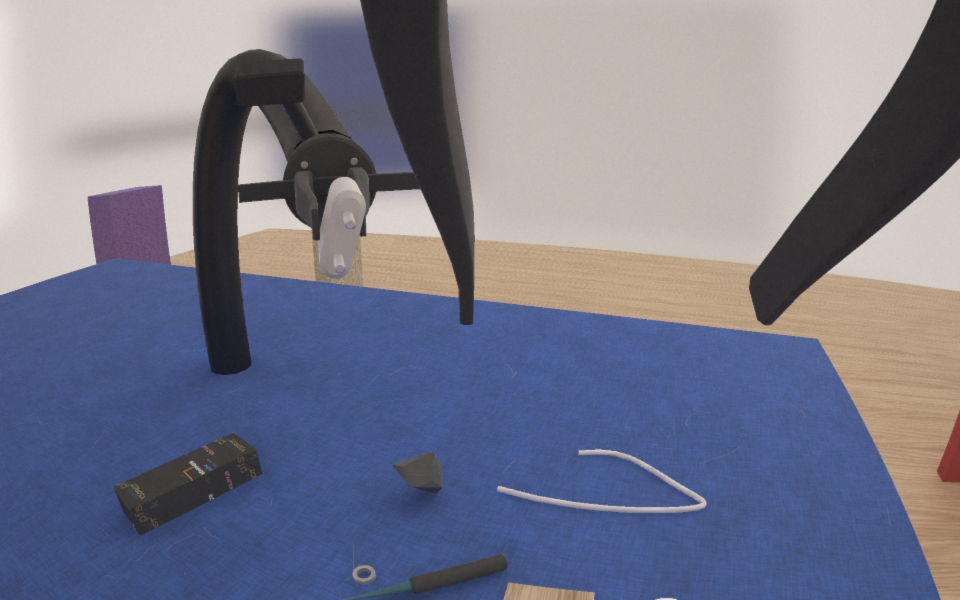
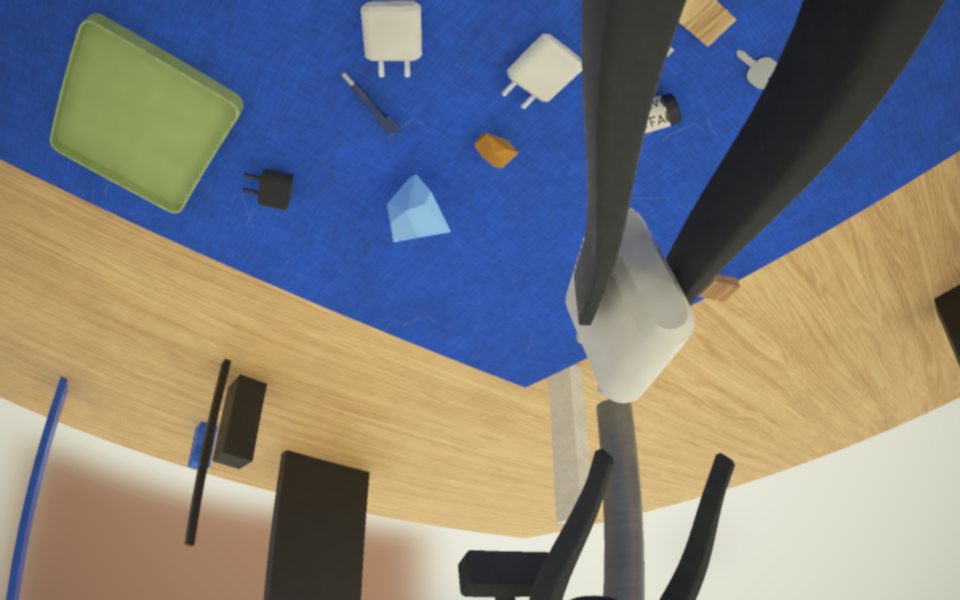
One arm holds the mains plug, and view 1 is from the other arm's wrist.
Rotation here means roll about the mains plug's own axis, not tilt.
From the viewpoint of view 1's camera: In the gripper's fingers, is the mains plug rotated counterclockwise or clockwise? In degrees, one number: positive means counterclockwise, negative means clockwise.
-16
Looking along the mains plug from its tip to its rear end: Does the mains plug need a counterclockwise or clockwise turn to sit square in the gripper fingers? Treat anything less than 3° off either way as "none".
counterclockwise
